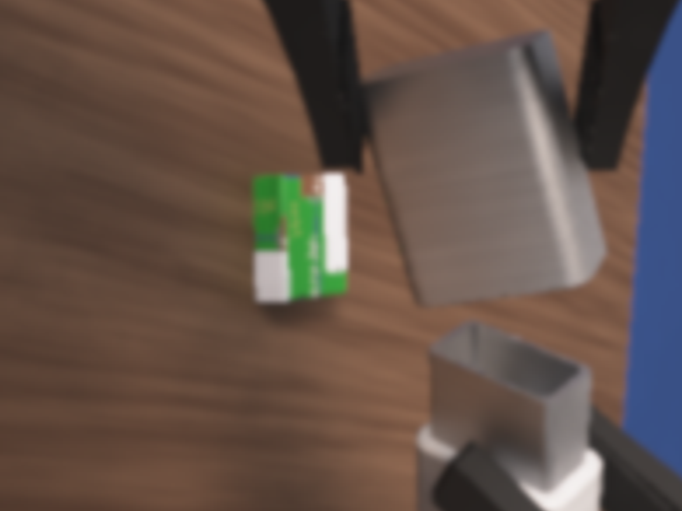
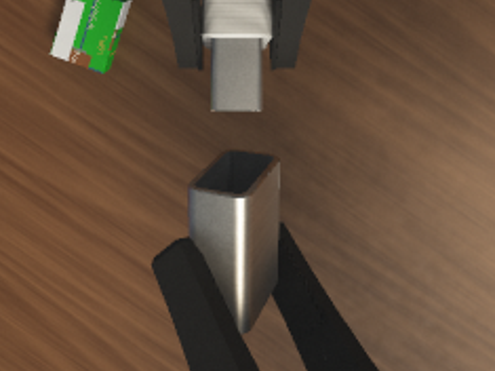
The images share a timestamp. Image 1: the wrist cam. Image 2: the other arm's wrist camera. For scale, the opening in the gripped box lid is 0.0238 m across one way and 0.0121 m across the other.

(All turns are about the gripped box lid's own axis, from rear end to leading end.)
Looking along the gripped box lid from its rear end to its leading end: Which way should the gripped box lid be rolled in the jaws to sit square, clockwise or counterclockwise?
Counterclockwise
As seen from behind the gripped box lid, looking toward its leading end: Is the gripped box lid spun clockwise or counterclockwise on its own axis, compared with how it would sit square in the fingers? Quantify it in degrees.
19° clockwise
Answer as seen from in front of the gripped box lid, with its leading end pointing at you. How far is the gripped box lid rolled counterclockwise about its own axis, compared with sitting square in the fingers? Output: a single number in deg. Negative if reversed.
19
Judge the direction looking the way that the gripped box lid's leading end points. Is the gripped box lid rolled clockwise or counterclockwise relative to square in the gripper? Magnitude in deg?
19° clockwise
